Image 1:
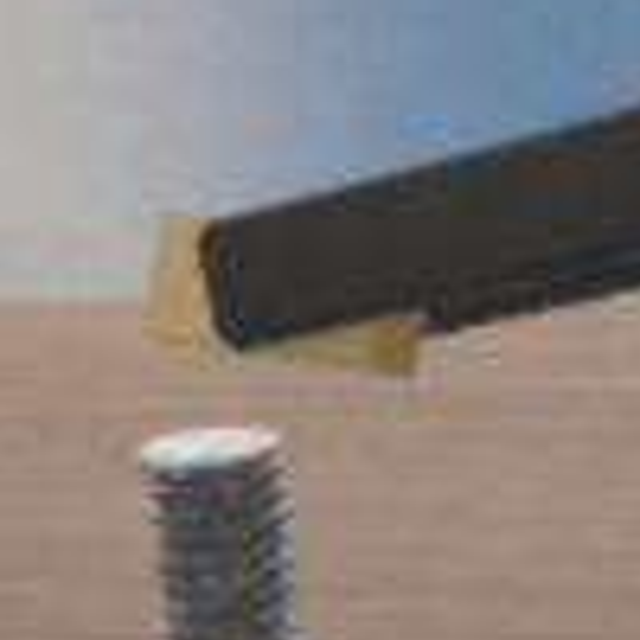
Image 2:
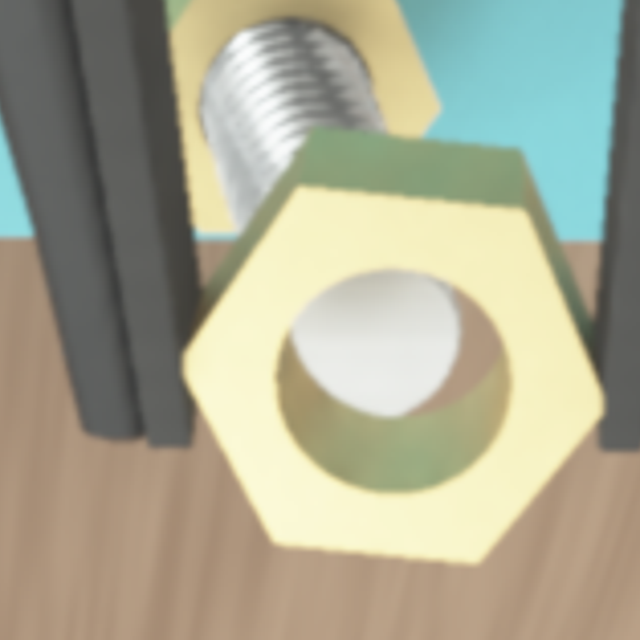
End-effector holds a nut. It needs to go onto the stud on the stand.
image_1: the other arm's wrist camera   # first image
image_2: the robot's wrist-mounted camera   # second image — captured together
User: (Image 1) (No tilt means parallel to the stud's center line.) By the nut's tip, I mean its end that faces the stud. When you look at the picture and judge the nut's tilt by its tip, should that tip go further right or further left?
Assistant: The tip should go further right.
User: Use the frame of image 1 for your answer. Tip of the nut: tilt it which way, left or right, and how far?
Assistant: 14° to the right
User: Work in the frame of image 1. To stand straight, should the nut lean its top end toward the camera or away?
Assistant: toward
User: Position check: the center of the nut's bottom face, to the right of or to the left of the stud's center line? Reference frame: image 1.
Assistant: Right
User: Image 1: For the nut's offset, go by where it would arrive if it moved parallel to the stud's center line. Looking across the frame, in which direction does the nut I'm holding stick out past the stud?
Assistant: To the right.
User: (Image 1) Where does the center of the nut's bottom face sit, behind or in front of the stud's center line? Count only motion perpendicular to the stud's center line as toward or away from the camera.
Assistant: In front
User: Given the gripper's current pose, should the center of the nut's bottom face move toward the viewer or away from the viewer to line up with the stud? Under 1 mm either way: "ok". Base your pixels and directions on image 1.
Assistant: Away
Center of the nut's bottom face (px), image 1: (278, 359)
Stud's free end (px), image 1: (209, 443)
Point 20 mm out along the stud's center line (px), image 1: (181, 147)
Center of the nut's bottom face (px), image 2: (399, 311)
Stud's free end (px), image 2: (369, 346)
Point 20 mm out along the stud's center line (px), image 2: (456, 599)
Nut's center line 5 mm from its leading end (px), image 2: (395, 353)
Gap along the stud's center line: 6 mm
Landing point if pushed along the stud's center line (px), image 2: (376, 248)
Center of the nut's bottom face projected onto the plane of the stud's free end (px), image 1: (286, 442)
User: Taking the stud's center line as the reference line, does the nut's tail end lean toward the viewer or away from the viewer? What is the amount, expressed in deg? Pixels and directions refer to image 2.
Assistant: Toward, 15°
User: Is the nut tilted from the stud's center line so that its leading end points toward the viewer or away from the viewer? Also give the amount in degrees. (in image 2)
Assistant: Away, 15°
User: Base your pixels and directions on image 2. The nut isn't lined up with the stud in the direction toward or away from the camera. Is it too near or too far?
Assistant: Too near
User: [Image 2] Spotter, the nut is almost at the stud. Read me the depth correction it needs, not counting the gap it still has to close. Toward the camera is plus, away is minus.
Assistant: -5 mm
